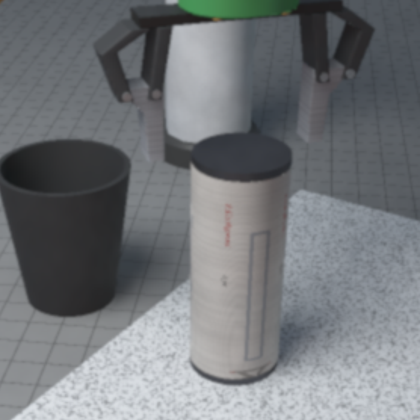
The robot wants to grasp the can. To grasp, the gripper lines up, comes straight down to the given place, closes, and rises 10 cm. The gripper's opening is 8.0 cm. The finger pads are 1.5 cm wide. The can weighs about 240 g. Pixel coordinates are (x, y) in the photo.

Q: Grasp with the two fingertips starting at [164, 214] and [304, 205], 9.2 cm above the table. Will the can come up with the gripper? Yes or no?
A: Yes
